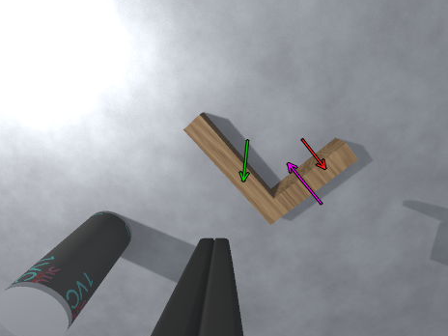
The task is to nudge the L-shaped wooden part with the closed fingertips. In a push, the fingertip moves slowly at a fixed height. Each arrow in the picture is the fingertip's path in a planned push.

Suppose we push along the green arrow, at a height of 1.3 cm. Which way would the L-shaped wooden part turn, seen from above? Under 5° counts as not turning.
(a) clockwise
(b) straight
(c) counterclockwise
c
